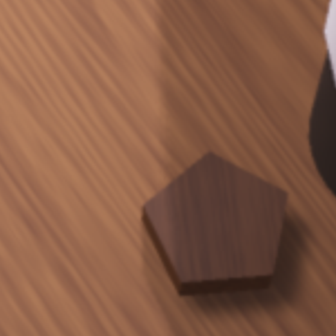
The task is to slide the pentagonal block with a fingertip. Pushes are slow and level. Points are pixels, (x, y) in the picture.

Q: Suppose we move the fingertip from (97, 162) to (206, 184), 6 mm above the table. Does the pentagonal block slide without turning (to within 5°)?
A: No.
